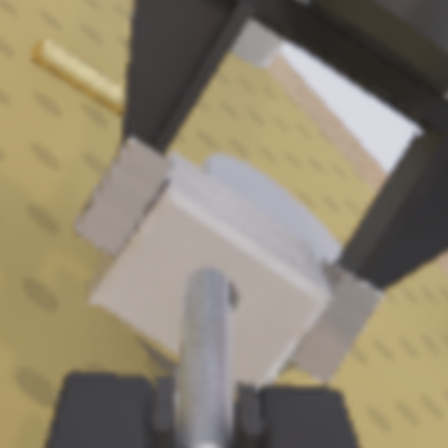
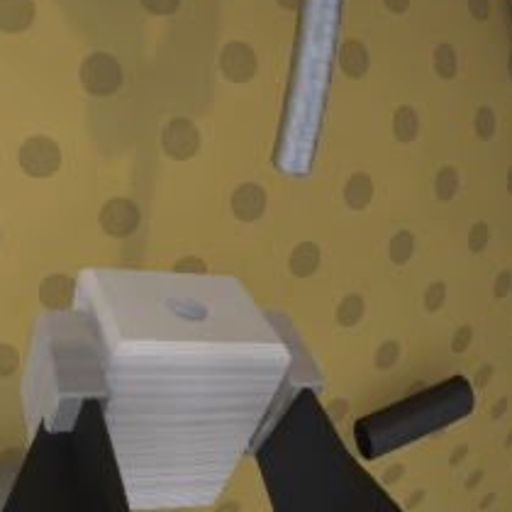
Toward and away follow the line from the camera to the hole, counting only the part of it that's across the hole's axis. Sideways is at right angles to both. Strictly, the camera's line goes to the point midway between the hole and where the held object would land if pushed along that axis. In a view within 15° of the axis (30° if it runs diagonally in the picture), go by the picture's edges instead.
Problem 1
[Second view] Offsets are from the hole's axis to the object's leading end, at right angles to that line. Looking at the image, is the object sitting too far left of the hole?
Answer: No
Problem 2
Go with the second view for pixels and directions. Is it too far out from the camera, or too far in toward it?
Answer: Too far in toward the camera, 2 mm.
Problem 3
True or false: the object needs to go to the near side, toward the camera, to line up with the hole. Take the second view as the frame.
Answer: False
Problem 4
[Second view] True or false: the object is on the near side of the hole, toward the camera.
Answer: True
